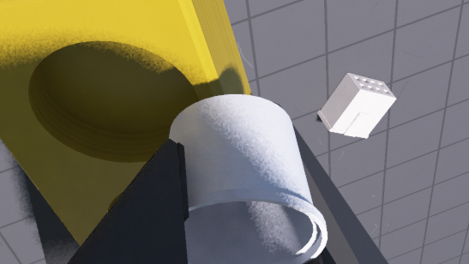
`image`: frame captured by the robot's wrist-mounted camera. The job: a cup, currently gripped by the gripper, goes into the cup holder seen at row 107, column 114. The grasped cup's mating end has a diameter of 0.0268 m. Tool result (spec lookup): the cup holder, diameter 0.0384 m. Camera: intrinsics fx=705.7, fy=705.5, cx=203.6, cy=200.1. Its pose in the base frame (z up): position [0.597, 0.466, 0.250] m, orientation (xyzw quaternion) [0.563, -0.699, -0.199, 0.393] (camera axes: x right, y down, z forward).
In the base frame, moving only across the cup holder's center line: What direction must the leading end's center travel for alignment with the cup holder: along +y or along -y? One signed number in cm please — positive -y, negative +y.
-2.41

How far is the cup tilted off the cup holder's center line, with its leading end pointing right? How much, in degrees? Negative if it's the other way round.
-6

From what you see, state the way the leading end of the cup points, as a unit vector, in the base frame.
[0.13, -0.30, -0.94]

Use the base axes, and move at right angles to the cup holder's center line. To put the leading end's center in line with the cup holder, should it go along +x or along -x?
+x

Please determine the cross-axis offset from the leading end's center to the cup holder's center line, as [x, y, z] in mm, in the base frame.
[2.3, 24.1, -10.1]

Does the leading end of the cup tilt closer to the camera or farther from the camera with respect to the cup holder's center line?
Closer

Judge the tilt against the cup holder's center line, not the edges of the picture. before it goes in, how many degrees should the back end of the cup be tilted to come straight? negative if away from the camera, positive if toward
+4°

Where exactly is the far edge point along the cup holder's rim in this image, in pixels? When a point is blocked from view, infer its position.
(113, 161)

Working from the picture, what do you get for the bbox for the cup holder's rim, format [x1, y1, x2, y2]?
[28, 41, 199, 162]

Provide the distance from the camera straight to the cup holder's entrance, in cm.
16.0 cm

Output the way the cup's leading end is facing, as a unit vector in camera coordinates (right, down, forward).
[-0.03, -0.85, 0.52]

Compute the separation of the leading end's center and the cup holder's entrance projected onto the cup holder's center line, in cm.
0.55 cm

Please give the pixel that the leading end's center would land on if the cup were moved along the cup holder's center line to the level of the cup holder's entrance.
(232, 115)

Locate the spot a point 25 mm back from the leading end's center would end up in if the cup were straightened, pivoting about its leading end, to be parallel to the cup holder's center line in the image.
(225, 229)

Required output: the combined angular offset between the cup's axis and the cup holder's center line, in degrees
7 degrees
